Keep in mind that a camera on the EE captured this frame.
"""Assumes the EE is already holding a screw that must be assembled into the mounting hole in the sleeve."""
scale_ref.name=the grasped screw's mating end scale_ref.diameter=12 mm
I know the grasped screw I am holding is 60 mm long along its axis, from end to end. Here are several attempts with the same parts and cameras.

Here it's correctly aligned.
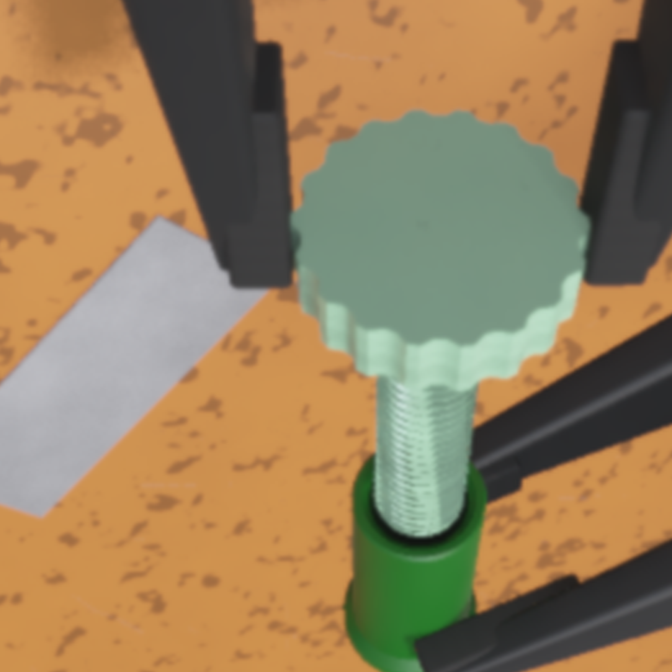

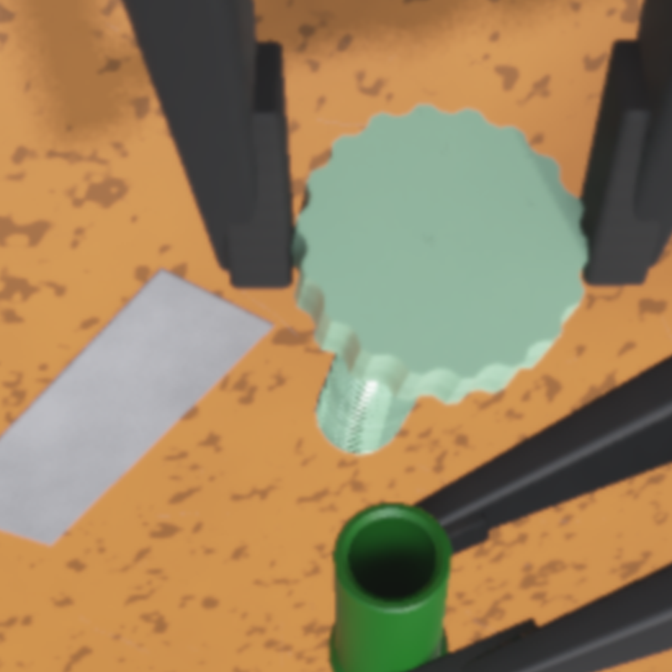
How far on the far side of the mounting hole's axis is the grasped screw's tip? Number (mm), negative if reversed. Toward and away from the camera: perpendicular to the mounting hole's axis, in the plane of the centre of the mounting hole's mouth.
7.6

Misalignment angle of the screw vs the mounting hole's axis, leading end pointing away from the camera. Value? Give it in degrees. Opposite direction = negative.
12.5

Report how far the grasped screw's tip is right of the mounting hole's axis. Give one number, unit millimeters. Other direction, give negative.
-5.3

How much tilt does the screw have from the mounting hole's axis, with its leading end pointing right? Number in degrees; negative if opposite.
-8.5

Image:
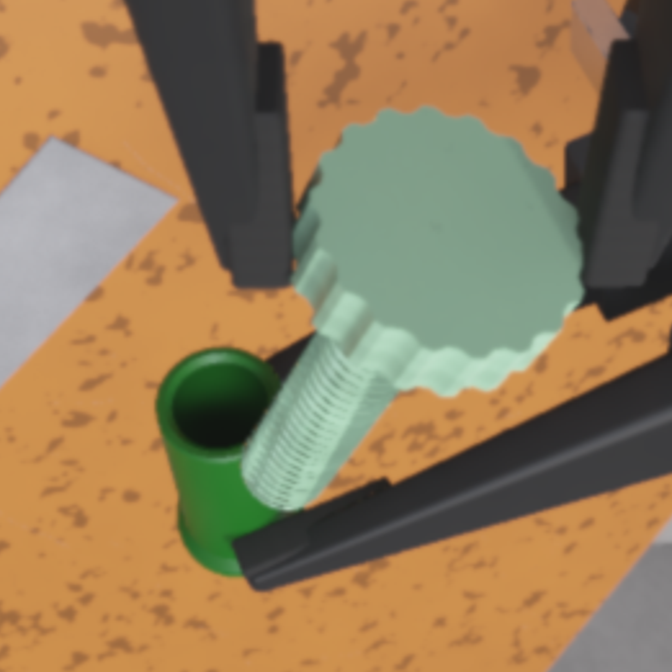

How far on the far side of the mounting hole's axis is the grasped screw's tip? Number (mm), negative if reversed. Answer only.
-13.6

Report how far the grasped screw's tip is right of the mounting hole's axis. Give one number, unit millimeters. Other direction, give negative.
7.0

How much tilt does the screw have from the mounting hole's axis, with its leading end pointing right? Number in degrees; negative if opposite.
-18.2

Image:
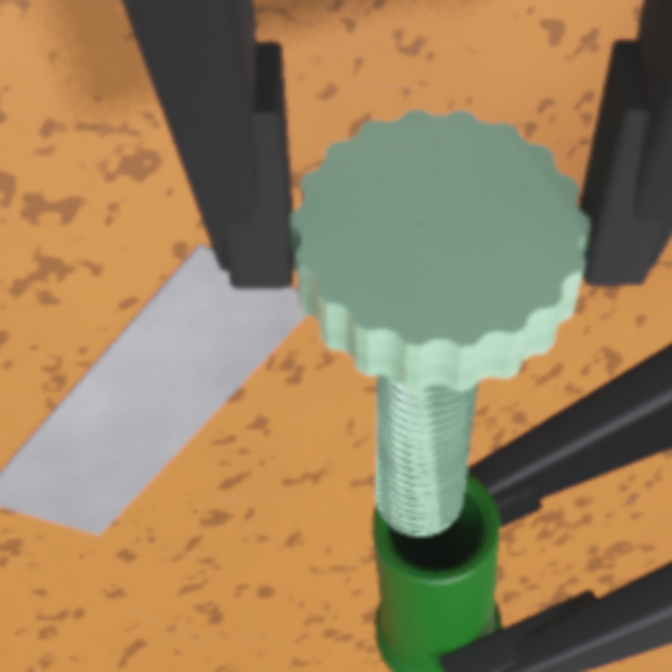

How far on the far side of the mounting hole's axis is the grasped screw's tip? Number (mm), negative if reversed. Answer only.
-1.6

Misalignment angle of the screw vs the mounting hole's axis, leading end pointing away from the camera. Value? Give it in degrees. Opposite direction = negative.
-0.1

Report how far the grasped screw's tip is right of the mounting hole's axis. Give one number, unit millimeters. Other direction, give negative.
-2.1

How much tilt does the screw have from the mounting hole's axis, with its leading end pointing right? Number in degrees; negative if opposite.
-3.1

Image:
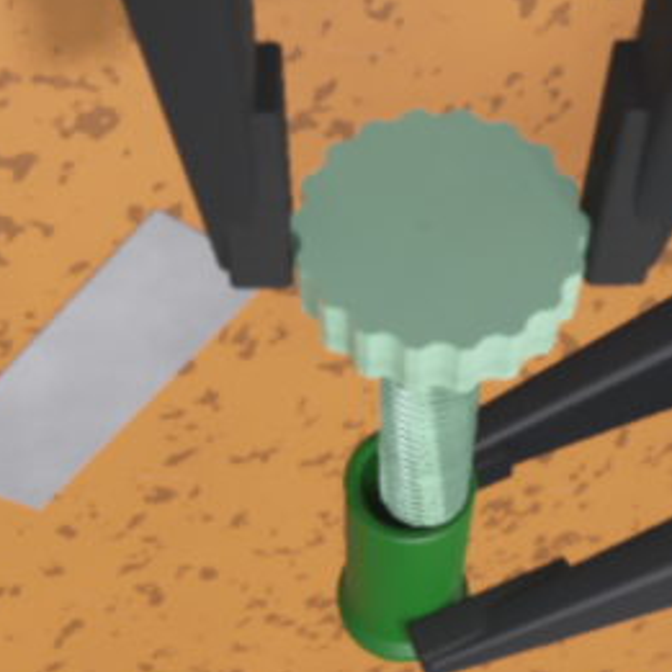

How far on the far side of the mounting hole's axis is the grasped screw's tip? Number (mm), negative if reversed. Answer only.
-1.5

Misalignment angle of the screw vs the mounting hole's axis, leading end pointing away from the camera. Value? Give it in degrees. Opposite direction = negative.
1.6

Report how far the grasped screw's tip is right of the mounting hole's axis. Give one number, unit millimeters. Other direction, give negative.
1.9

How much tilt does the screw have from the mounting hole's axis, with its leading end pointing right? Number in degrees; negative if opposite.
0.6
